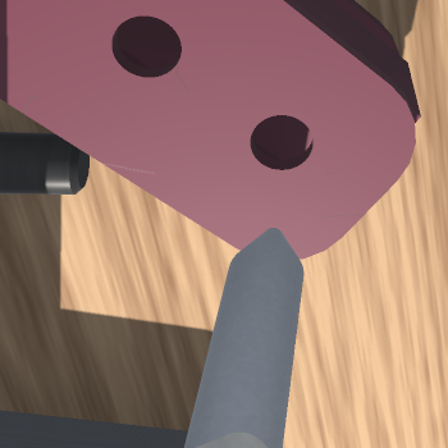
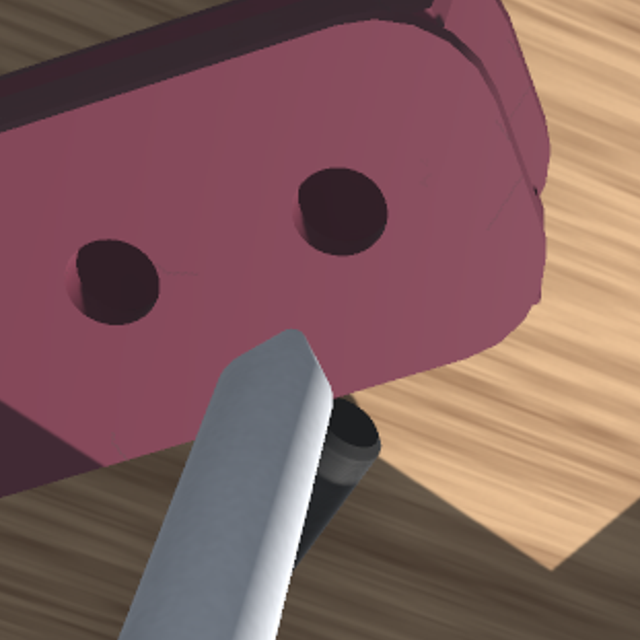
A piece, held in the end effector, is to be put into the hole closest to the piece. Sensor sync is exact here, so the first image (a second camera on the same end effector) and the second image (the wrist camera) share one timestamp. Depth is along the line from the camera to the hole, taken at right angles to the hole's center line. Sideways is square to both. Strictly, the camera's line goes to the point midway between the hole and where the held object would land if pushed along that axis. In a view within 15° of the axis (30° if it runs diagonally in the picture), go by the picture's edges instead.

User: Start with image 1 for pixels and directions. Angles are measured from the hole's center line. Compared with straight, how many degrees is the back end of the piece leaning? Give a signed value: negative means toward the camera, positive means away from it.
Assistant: +3°
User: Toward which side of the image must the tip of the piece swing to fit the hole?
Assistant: Left
